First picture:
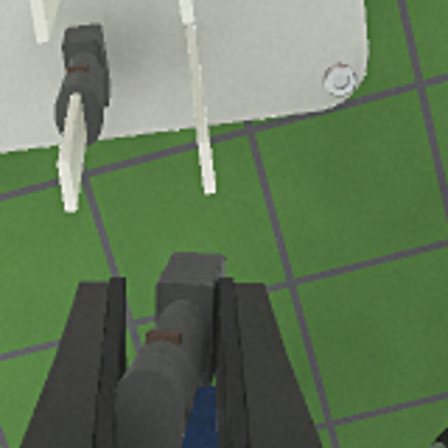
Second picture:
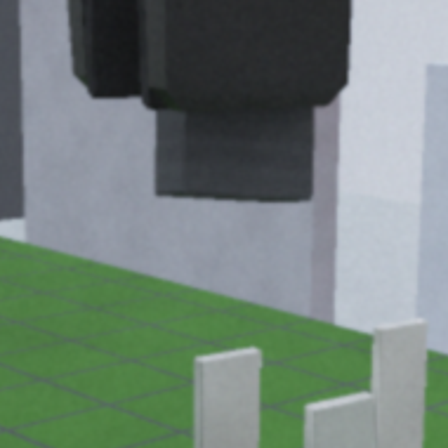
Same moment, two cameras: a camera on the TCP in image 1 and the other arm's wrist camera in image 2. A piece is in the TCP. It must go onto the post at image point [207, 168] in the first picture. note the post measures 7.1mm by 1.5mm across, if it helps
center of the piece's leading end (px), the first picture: (198, 300)
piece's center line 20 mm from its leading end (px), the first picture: (171, 362)
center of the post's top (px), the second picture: (340, 401)
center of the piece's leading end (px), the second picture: (234, 199)
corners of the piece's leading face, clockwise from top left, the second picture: (151, 196), (183, 194), (314, 201), (279, 203)
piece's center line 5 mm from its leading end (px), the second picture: (235, 139)
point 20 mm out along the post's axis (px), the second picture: (346, 182)
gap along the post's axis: 19 mm
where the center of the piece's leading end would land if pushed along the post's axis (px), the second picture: (231, 411)
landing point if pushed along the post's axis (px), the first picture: (193, 239)
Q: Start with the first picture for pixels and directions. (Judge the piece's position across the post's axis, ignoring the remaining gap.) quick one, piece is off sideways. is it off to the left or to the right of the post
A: to the left
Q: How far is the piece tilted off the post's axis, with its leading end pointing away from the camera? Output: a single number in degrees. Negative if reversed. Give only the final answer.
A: 6.9
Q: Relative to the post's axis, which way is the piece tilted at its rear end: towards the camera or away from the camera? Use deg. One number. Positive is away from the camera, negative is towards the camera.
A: -6.9
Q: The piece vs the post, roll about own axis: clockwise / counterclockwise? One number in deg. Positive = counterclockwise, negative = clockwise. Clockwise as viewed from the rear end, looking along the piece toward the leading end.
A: -7.7
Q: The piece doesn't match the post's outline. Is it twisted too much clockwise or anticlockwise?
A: clockwise
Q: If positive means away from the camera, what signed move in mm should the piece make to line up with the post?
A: -10 mm
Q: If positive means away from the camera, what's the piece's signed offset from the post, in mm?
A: +10 mm
